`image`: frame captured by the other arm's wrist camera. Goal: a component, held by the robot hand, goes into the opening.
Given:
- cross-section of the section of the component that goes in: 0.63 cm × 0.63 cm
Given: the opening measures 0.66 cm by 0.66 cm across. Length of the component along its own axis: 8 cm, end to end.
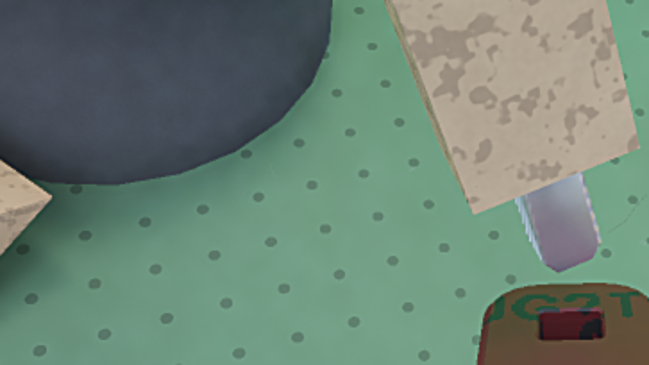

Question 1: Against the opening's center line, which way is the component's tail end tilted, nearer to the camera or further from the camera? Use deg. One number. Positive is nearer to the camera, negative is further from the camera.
+14
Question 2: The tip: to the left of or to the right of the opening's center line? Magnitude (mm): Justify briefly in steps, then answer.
Tip at (569, 255), opening at (570, 323)
Gap along the axis ≈ 6.9 mm
Pushed straight in, it lands at (570, 316)
Its miss has a component of 0.3 px to the right
Scale that way ≈ 9.64 px/mm
Offset = 0.3 / 9.64 = 0.0 mm
=> 0.0 mm
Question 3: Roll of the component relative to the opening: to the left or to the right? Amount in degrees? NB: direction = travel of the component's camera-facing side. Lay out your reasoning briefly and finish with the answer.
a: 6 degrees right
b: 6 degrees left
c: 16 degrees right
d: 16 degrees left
Across its tip, its midline runs from (551, 262) to (587, 247)
Matched to the opening, that would run from (550, 259) to (589, 250)
So it's rolled about 16° to the right
=> c
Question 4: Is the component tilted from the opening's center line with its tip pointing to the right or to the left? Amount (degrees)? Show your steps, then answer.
Tip at (569, 255)
20 mm back along its center line: (515, 81)
If it were straight, that would be at (565, 57)
The difference has a component of 49.2 px to the left
At about 11.04 px/mm, that's 49.2 / 11.04 = 4.5 mm
Its tail end leans asin(4.5 / 20) = 13° that way, so its tip points to the right
=> right, 13 degrees
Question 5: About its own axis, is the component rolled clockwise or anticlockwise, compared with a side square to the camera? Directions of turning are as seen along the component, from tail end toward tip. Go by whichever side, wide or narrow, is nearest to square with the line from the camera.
anticlockwise
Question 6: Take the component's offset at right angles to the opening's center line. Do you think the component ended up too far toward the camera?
No
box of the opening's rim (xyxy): [538, 308, 604, 339]
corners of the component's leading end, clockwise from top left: (545, 252), (581, 237), (594, 258), (557, 273)
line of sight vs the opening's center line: 62 degrees
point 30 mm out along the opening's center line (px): (564, 27)
